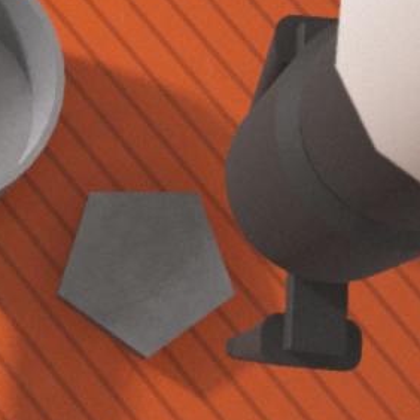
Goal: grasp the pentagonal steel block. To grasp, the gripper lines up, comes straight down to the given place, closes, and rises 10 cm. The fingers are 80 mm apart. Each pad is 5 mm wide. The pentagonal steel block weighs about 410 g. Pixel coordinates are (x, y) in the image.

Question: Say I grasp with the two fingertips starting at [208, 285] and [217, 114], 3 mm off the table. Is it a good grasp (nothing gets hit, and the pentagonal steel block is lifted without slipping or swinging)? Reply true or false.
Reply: false
